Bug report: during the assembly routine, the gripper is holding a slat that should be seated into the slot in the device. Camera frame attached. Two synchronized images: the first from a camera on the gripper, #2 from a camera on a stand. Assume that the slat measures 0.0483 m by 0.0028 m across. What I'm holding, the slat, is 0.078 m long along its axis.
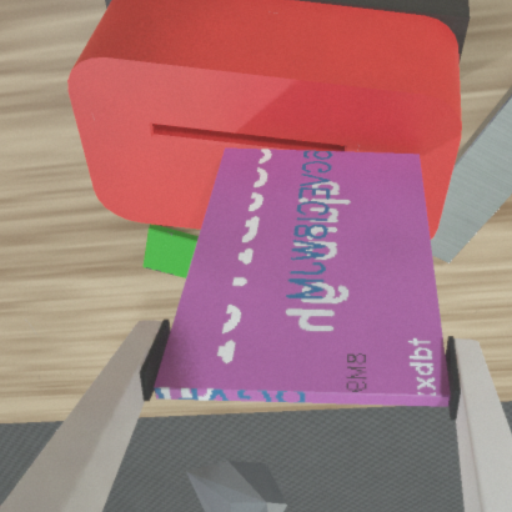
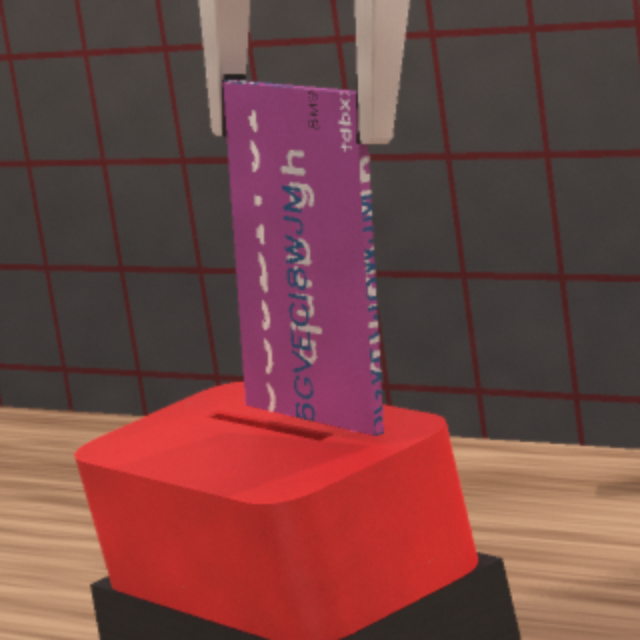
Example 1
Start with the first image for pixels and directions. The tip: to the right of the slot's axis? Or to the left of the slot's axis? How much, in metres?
0.0187 m right
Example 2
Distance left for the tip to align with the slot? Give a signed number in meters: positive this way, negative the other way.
+0.0187
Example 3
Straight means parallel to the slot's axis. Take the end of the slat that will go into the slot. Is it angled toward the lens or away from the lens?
Away from the lens
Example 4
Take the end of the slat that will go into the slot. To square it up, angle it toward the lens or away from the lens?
Toward the lens
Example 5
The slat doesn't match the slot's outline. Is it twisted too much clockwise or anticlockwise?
anticlockwise
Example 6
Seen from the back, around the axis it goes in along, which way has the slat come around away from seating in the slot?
Counterclockwise
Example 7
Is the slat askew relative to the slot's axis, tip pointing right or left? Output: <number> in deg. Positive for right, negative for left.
-1
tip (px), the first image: (322, 155)
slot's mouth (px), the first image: (248, 141)
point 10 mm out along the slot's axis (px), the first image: (241, 167)
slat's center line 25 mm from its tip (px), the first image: (317, 212)
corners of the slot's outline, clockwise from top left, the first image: (151, 125), (344, 147), (343, 157), (153, 135)
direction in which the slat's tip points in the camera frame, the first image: [0.01, -0.62, 0.78]
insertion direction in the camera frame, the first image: [0.07, -0.75, 0.66]
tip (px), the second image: (313, 419)
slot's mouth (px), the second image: (267, 425)
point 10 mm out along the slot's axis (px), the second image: (257, 386)
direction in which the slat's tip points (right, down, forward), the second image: [0.06, 0.96, 0.28]
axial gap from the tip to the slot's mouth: 0.0034 m
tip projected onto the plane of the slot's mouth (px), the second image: (316, 432)
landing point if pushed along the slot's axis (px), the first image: (323, 146)
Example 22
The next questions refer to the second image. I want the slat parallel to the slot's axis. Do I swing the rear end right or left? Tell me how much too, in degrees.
10° left
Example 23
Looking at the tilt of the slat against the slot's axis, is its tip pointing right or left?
left
